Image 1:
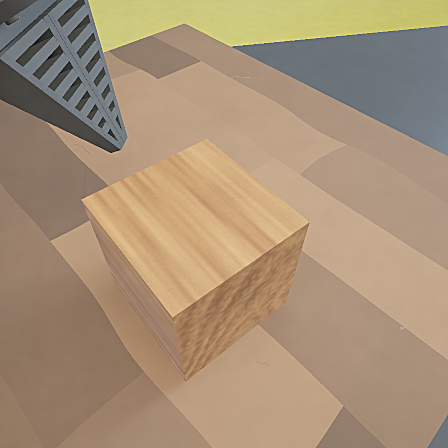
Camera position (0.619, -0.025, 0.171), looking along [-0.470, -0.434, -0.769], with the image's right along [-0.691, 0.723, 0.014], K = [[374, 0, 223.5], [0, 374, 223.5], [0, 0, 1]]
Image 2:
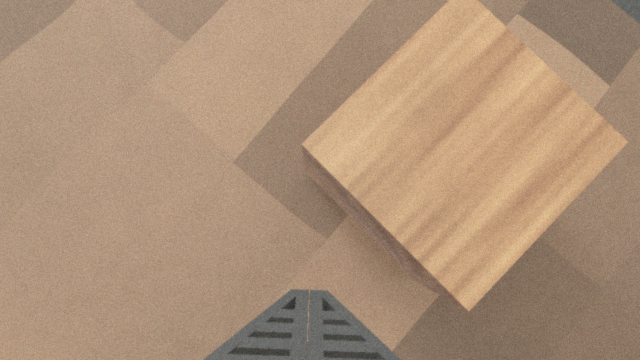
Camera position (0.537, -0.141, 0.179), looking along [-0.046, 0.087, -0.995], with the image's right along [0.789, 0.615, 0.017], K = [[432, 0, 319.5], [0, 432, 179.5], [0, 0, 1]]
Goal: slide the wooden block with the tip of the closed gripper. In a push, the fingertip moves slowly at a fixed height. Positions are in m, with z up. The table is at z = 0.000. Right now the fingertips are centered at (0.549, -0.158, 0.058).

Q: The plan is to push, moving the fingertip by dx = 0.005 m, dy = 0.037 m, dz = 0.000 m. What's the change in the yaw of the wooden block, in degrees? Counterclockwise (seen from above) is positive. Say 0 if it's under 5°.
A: 0

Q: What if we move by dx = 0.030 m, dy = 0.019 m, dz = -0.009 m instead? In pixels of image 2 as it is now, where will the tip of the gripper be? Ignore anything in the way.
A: (429, 307)

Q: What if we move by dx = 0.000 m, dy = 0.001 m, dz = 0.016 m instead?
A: (312, 307)
